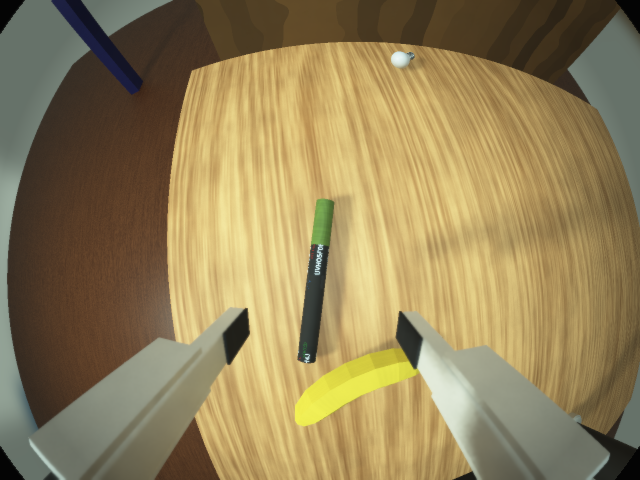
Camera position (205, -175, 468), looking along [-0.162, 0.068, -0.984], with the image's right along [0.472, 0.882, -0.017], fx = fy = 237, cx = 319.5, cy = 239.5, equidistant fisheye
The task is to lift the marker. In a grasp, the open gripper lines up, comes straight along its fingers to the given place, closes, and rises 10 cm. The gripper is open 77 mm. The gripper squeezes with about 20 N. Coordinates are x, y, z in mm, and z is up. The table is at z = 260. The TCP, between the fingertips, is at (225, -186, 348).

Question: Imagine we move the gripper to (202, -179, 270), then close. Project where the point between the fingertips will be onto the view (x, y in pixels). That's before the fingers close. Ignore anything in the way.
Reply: (317, 280)

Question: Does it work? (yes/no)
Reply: yes

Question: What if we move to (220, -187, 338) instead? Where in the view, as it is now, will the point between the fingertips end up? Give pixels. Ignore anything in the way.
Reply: (316, 316)

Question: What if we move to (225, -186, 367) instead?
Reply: (322, 333)
